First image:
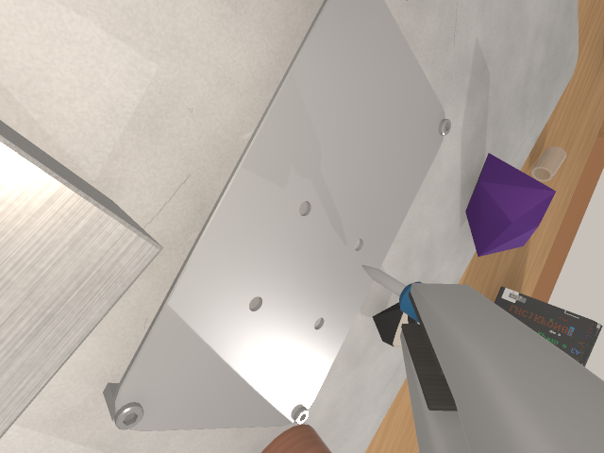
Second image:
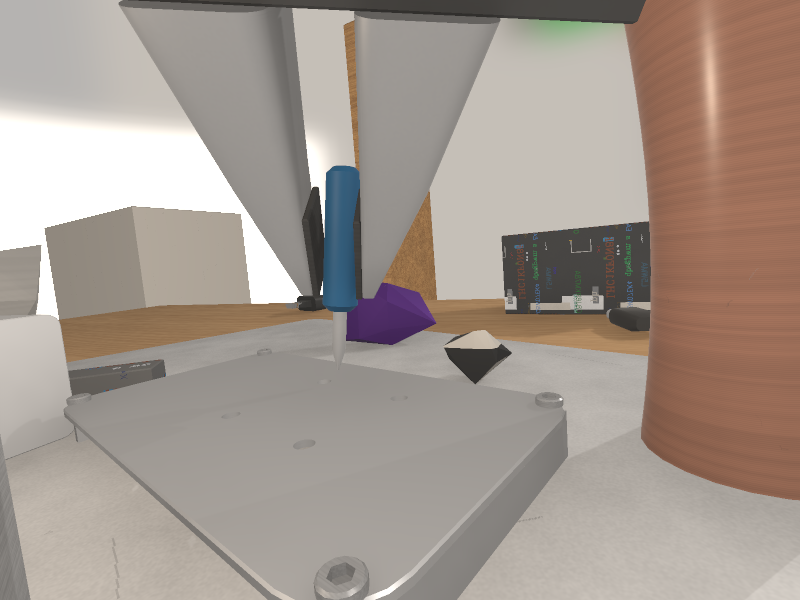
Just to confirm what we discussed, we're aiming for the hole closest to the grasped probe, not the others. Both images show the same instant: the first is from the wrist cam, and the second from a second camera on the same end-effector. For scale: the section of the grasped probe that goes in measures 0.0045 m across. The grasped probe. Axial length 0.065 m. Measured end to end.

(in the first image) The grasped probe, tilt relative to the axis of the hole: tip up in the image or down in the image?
up

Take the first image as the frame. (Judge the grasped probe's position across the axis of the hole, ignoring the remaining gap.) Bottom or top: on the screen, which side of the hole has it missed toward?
bottom

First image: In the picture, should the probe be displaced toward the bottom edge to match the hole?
No

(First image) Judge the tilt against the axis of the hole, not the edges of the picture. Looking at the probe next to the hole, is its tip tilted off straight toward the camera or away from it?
Its tip is tilted off toward the camera.

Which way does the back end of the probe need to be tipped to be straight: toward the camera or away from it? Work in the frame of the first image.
The back end needs to be tipped toward the camera.
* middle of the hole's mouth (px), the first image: (358, 244)
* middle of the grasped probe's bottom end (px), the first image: (362, 265)
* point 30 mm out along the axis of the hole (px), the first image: (430, 273)
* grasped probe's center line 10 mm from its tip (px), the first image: (383, 278)
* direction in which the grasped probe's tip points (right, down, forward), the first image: [-0.61, -0.40, 0.69]
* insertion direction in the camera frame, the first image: [-0.63, -0.28, 0.73]
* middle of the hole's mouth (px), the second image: (324, 381)
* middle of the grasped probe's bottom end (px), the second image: (338, 369)
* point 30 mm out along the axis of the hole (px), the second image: (315, 294)
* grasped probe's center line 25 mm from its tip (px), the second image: (340, 294)
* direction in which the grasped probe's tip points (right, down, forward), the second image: [-0.05, 0.99, 0.13]
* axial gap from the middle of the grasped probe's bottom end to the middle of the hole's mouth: 4.8 mm
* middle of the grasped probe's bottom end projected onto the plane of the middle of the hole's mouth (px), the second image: (339, 383)
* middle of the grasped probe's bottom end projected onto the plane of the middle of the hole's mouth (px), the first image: (352, 261)

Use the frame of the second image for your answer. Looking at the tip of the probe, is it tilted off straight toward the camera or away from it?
Away

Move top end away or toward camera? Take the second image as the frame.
away

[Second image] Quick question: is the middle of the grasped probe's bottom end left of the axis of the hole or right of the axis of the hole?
right

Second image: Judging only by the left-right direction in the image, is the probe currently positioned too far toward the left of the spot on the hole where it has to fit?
No
